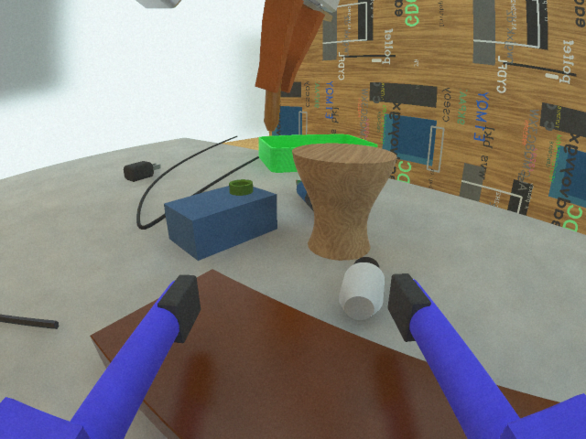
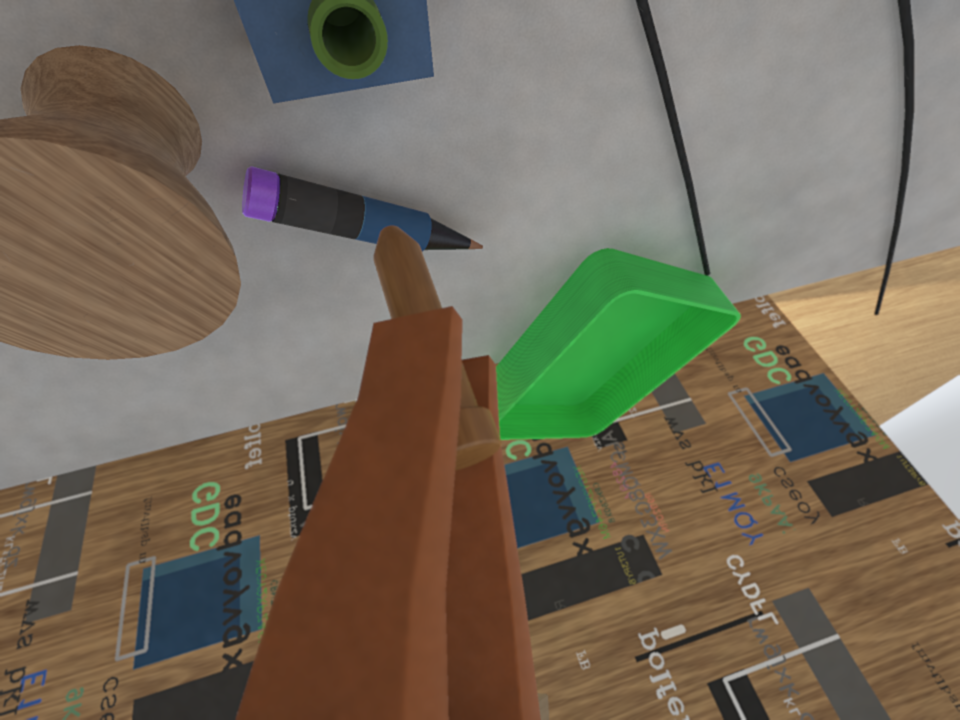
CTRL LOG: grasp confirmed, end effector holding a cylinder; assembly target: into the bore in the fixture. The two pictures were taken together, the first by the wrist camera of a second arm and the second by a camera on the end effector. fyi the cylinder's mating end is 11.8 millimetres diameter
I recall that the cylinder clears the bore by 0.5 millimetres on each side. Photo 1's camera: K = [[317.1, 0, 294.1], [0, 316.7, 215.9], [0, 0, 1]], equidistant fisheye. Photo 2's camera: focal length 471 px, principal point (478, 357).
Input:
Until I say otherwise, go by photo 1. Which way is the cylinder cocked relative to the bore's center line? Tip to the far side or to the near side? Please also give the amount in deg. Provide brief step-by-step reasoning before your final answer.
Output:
If it were straight, the cylinder would be seen about 83° from end-on
It's seen about 90° from end-on
Its rear end leans 90 - 83 = 7° to the far side, so its tip points to the near side
Answer: Near side, 7 deg
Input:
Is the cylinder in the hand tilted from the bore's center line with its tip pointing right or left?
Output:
Left
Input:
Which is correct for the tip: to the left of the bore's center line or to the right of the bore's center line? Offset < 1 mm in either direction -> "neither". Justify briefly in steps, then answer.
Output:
Tip at (270, 131), bore at (240, 182)
Gap along the axis ≈ 36.5 mm
Pushed straight in, it lands at (271, 175)
Its miss has a component of 30.8 px right
Scale that way ≈ 1.28 px/mm
Offset = 30.8 / 1.28 = 24.1 mm
Answer: Right
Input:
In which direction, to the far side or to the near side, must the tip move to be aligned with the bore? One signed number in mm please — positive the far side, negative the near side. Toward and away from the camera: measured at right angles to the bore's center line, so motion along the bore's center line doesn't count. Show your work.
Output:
Photo 1: tip at (270, 131), bore at (240, 182)
Photo 2: tip at (390, 233), bore at (350, 39)
Let g be the gap along the axis, d the offset away from photo 1's camera, and s the offset to the right in photo 1
s ≈ 24.1 mm
In photo 1 it looks 39.4 mm out along the axis: 0.96 g + 0.28 d - 0.01 s = 39.4
In photo 2 it looks -4.8 mm across the axis (right is positive): 0.72 d - 0.7 s = -4.8
Solving: g = 36.4 mm, d = 16.8 mm
Answer: -16.8
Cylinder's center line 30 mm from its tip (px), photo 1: (273, 93)
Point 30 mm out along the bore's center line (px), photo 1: (239, 143)
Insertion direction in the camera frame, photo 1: [0.00, 0.92, 0.38]
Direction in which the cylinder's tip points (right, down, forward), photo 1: [-0.06, 0.96, 0.26]
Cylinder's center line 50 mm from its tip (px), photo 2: (449, 412)
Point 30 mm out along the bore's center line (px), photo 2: (369, 101)
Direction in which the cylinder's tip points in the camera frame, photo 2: [-0.32, -0.85, 0.42]
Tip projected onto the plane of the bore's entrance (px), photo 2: (368, 152)
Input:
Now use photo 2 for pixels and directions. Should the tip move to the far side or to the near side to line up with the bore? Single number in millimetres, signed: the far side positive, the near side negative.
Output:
-29.1
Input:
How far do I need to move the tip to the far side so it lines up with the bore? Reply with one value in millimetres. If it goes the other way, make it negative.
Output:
-29.1
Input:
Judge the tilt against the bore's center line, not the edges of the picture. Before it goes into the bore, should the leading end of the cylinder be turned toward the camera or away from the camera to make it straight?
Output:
away
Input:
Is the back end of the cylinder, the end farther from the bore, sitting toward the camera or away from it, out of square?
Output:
Away from it
